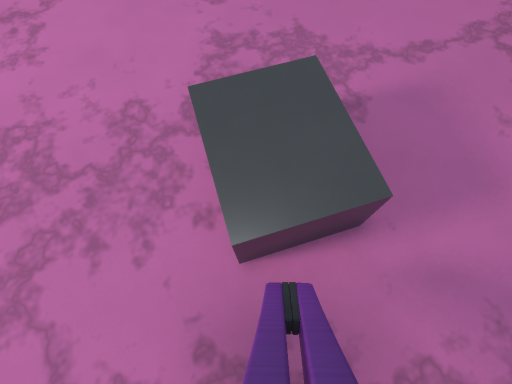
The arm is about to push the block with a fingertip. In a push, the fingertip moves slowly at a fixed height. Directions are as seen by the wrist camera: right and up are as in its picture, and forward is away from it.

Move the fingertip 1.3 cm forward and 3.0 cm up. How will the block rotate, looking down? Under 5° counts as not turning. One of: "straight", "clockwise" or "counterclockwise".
straight
